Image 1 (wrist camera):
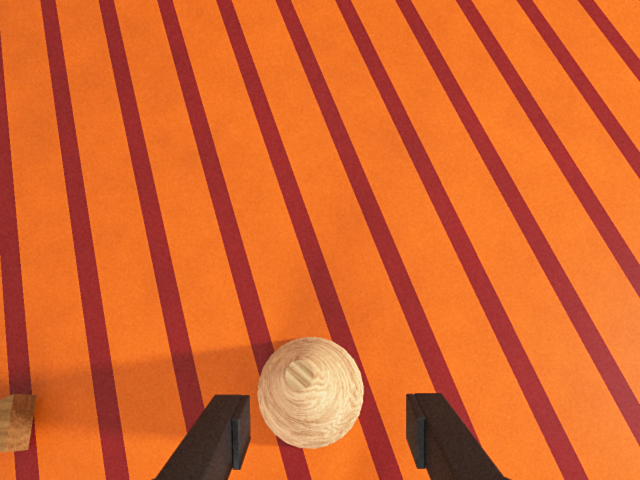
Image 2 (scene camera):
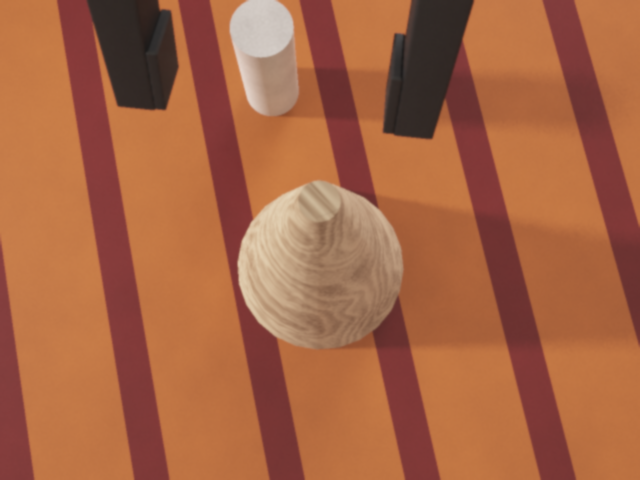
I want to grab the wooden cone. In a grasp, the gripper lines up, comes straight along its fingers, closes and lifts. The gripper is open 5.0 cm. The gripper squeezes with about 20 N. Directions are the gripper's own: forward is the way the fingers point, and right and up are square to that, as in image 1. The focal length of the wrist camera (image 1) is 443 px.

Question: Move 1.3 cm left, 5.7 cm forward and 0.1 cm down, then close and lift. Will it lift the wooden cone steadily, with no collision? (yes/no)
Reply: yes

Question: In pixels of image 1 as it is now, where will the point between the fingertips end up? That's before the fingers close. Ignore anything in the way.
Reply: [299, 360]

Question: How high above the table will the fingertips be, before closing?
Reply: 10.2 cm
